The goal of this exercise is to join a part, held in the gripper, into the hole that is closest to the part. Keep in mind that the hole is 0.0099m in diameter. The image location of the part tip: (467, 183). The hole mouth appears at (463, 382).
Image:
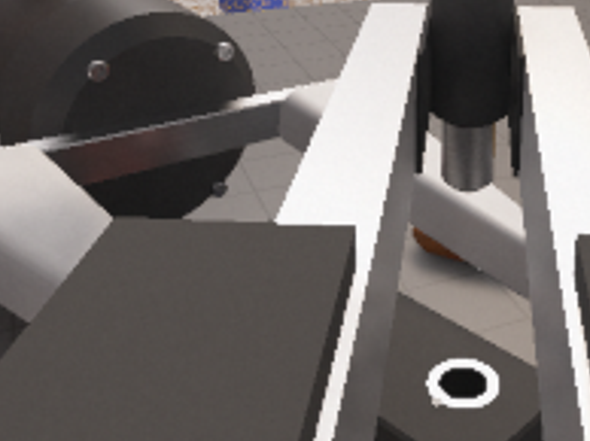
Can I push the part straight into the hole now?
Yes. It's lined up and straight, so guide it straight in.
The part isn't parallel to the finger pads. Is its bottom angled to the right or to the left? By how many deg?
0.3° right
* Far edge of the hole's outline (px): (463, 366)
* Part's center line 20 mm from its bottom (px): (470, 76)
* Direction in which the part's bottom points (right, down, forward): [-0.01, 0.92, 0.39]
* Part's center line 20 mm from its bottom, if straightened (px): (470, 76)
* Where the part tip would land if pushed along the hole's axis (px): (461, 382)
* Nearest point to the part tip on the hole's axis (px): (469, 184)
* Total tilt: 0.2°
